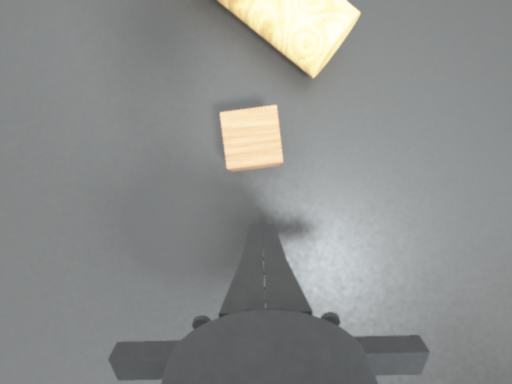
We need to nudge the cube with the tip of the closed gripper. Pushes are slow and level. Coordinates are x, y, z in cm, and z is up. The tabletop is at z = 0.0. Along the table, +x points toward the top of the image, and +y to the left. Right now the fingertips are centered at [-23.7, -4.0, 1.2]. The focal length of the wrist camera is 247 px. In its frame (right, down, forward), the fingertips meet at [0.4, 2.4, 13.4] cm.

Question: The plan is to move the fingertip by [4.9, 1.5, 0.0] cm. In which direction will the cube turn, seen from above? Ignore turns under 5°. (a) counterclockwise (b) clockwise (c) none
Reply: b
